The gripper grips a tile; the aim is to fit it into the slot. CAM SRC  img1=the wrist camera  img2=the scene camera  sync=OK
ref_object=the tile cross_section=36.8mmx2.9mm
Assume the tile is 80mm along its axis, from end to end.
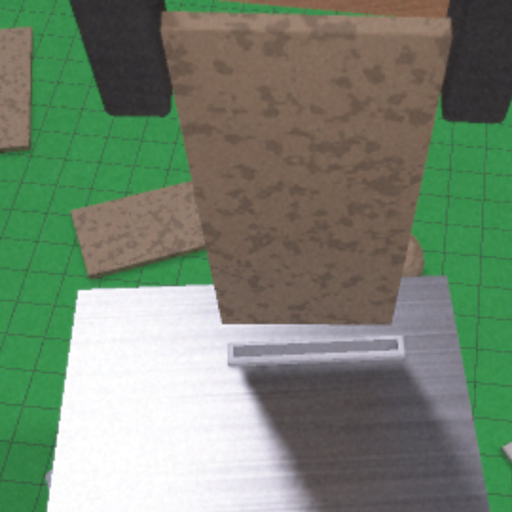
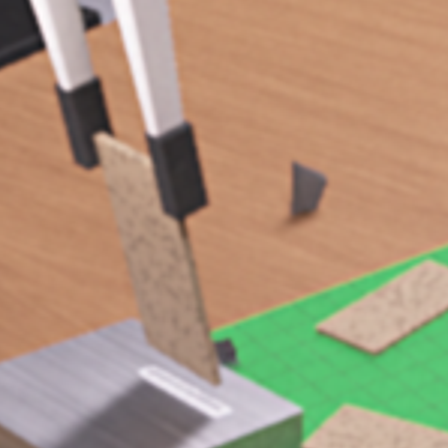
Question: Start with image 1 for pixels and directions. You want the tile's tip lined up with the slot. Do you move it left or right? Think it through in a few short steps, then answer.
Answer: Tip at [306, 318], slot at [316, 348]
Gap along the axis ≈ 8.2 mm
Pushed straight in, it lands at [307, 343]
Its miss has a component of 8.1 px left
Scale that way ≈ 4.44 px/mm
Offset = 8.1 / 4.44 = 1.8 mm
Answer: Right
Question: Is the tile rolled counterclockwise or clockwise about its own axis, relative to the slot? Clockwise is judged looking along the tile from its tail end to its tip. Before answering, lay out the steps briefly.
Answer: Across its tip, its midline runs from [222, 318] to [391, 319]
Matched to the slot, that would run from [221, 321] to [390, 315]
So it's rolled about 3° clockwise
Answer: Clockwise
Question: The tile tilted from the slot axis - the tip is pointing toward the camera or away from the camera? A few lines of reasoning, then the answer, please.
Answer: Tip at [306, 318]
50 mm back along its center line: [307, 173]
If it were straight, that would be at [299, 116]
The difference has a component of 48.6 px toward the camera
At about 3.92 px/mm, that's 48.6 / 3.92 = 12.4 mm
Its tail end leans asin(12.4 / 50) = 14° that way, so its tip points away from the camera
Answer: Away
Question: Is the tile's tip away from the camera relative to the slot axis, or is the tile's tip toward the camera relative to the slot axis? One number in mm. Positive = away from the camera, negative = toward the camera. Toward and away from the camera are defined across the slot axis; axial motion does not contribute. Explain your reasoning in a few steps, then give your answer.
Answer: Image 1: tip at [306, 318], slot at [316, 348]
Image 2: tip at [184, 364], slot at [184, 389]
Let g be the gap along the axis, d the offset away from image 1's camera, and s the offset to the right in image 1
s ≈ -1.8 mm
In image 1 it looks 6.3 mm out along the axis: 0.64 g + 0.77 d + 0.01 s = 6.3
In image 2 it looks 0.0 mm across the axis (right is positive): 0.79 d + 0.61 s = 0.0
Solving: g = 8.2 mm, d = 1.4 mm
Answer: 1.4
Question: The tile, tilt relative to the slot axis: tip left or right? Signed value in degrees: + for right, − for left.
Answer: -1
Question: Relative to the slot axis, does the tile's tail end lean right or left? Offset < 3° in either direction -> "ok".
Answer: ok
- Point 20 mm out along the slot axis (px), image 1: [314, 284]
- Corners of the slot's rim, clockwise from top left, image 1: [233, 346], [397, 338], [398, 349], [233, 357]
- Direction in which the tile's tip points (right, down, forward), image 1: [-0.04, 0.31, 0.95]
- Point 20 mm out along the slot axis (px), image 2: [184, 334]
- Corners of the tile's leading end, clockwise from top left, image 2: [147, 344], [154, 340], [222, 384], [215, 388]
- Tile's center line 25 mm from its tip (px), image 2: [169, 301]
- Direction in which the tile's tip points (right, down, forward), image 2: [0.12, 0.77, 0.62]
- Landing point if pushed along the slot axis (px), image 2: [184, 386]
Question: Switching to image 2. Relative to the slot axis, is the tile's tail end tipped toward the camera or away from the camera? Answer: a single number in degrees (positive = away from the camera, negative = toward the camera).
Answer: -10
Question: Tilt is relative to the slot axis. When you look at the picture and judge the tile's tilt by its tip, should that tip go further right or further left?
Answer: The tip should go further left.
